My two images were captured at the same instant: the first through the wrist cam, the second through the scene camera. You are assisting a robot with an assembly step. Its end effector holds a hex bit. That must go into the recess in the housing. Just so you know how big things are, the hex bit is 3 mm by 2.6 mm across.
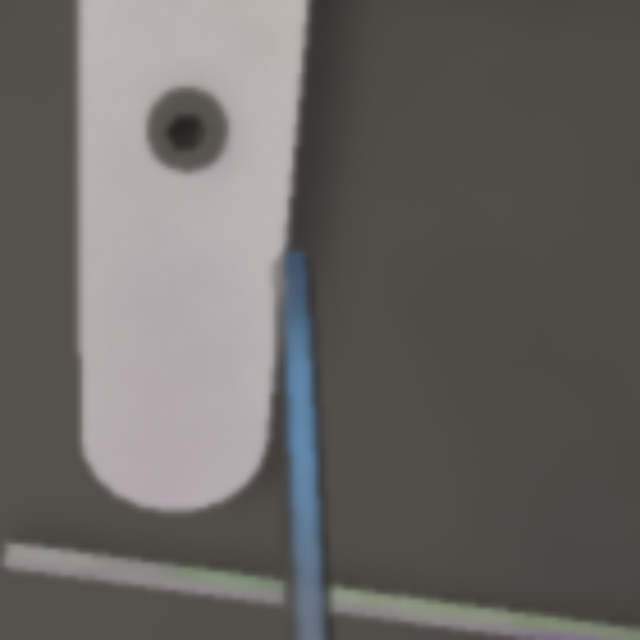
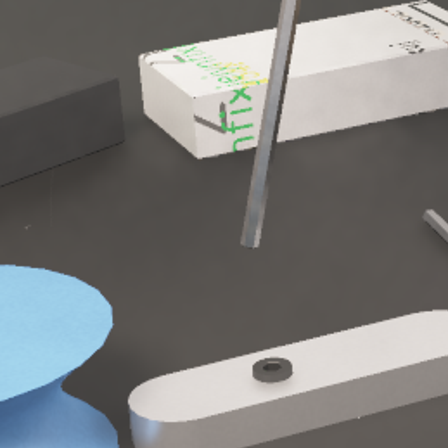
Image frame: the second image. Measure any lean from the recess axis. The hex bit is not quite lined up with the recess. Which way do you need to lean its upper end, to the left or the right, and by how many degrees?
To the left, 14°
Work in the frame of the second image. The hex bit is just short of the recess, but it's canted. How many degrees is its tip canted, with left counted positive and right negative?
+14°
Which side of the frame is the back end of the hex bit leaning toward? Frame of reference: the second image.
Right
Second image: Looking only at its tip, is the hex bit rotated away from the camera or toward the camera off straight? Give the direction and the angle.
Toward the camera, 6°
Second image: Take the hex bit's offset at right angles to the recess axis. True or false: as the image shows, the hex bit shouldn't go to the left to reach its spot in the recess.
True
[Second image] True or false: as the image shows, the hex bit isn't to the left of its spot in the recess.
False
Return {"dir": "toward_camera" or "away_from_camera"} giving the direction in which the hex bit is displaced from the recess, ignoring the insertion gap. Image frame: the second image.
{"dir": "away_from_camera"}
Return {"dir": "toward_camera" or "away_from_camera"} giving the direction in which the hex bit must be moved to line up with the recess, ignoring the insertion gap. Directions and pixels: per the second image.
{"dir": "toward_camera"}
